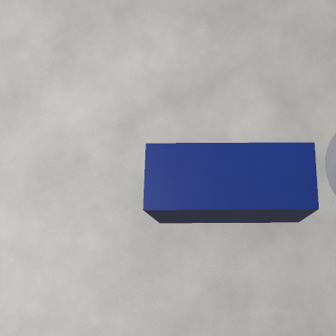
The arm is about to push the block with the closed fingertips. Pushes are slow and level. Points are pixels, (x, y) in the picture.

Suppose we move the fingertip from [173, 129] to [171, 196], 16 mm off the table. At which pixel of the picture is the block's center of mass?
[229, 186]

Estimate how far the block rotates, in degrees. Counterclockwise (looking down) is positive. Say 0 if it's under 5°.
40
